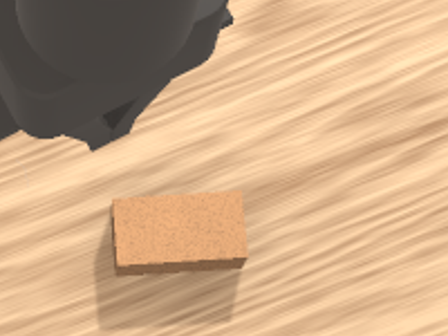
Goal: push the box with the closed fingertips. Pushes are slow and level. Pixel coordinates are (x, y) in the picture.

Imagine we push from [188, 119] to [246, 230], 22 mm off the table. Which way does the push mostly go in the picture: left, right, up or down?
down

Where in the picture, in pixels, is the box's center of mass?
[177, 234]

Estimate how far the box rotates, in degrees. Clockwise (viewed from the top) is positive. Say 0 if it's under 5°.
42
